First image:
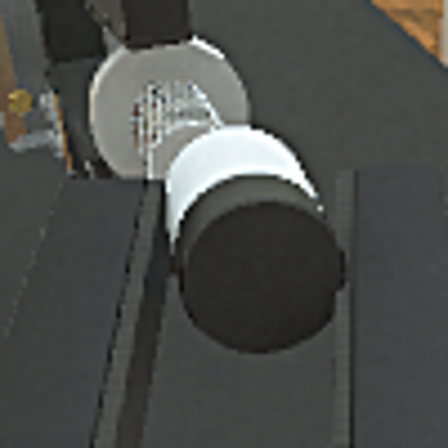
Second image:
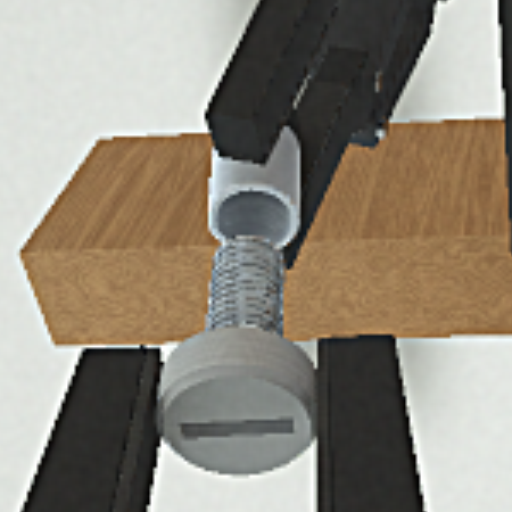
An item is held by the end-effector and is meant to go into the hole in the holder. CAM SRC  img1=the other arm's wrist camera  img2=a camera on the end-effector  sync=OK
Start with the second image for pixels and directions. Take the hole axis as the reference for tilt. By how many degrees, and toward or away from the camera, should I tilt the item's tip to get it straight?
2 degrees, toward the camera.

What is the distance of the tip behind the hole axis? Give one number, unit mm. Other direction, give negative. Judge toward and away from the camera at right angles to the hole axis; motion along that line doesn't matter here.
-3.8

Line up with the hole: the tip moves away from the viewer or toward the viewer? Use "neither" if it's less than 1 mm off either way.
away
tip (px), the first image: [193, 166]
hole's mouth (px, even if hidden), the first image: [234, 193]
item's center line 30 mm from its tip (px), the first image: [170, 115]
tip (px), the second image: [249, 261]
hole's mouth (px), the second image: [254, 220]
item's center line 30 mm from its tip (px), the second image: [240, 391]
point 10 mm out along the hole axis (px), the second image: [252, 257]
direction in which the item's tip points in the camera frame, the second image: [-0.07, -0.68, 0.73]
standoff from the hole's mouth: 15.5 mm
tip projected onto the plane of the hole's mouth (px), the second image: [251, 203]
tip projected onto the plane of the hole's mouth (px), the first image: [202, 199]
